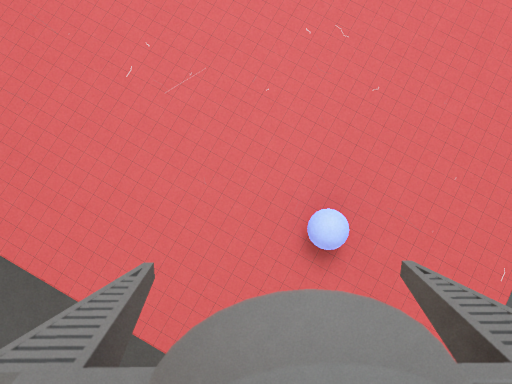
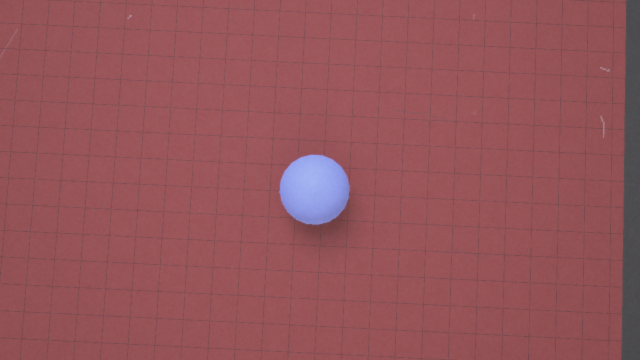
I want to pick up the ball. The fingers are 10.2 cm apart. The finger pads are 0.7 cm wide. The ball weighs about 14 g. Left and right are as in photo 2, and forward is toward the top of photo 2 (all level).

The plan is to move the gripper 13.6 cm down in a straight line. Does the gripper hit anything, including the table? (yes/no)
no
